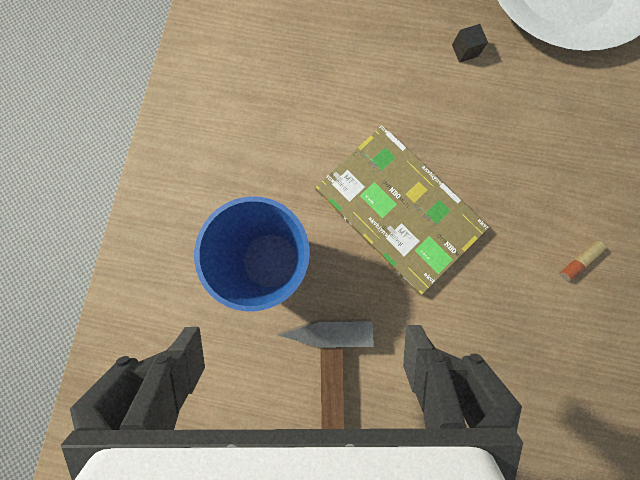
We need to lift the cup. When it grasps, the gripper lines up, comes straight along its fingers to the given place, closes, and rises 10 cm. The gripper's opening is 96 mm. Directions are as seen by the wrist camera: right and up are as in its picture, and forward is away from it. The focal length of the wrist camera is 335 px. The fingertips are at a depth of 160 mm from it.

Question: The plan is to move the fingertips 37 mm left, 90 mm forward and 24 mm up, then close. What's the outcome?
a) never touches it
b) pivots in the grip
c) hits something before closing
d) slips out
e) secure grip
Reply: e

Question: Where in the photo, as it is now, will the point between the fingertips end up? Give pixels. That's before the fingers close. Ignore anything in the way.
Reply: (259, 276)

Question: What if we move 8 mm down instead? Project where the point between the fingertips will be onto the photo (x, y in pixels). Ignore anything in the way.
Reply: (303, 363)

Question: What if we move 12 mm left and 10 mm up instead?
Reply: (278, 325)
